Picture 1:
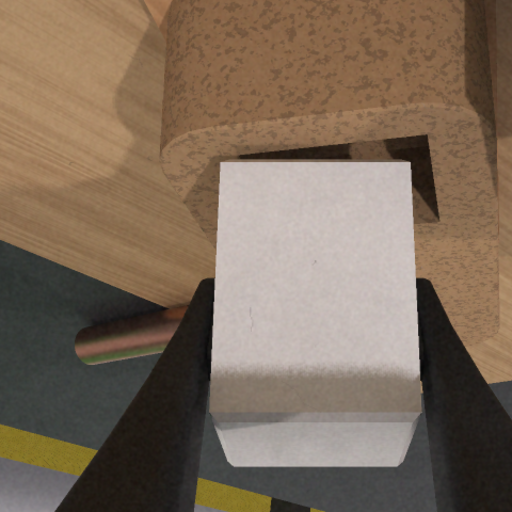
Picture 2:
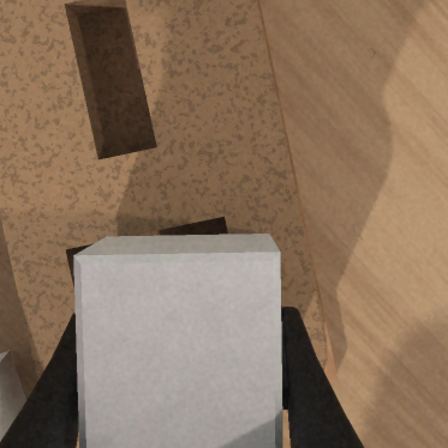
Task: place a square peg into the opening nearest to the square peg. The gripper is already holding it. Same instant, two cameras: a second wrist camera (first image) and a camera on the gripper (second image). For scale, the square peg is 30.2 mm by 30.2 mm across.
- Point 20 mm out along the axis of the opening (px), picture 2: (153, 326)
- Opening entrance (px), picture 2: (162, 312)
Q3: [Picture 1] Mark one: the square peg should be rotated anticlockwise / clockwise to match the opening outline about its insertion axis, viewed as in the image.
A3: anticlockwise
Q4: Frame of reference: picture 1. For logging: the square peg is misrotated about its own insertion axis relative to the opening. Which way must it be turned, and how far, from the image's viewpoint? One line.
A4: counterclockwise 11 degrees
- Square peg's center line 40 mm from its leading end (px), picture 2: (180, 352)
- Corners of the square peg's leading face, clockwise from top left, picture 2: (113, 242), (262, 239), (265, 386), (117, 388)
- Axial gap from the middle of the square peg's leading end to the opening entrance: 2.4 mm
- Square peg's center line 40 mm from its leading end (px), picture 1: (315, 424)
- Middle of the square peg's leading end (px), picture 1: (315, 202)
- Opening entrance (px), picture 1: (346, 190)
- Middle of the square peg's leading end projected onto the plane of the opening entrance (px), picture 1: (315, 190)
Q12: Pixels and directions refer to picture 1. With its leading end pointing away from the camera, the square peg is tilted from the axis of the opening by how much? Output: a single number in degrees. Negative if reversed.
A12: 1
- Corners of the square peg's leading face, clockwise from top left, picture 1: (228, 159), (402, 159), (389, 238), (241, 238)
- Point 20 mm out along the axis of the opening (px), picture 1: (348, 295)
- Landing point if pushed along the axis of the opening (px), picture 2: (190, 313)
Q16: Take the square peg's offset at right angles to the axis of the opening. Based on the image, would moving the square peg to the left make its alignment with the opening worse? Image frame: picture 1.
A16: Yes
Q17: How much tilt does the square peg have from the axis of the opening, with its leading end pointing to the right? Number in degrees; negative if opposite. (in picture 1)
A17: 0
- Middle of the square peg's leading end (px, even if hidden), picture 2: (190, 314)
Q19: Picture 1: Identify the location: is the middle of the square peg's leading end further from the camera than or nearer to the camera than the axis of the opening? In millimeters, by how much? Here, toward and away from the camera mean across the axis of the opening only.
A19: Nearer, 0.4 mm
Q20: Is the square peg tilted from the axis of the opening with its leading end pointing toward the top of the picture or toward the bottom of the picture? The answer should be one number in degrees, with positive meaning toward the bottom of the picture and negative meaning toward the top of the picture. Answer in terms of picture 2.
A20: -1
